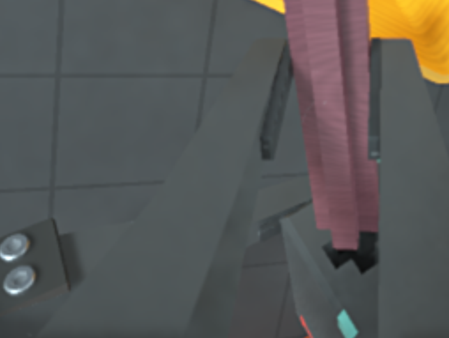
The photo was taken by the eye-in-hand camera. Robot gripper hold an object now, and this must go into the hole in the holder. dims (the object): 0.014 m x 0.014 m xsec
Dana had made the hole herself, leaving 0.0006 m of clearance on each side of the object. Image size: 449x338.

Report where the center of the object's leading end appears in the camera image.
(348, 221)
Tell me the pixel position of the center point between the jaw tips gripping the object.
(334, 46)
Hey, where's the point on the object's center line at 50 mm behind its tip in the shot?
(334, 73)
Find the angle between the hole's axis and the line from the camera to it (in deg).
27°
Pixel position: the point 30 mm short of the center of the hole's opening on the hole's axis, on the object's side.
(352, 167)
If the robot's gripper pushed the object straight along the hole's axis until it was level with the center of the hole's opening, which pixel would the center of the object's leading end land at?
(349, 237)
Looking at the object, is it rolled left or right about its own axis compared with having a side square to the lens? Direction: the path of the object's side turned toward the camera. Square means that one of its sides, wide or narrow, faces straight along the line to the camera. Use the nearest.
Left
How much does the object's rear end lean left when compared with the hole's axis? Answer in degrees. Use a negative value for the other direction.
+1
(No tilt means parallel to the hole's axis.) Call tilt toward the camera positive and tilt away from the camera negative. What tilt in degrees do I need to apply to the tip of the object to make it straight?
-2°
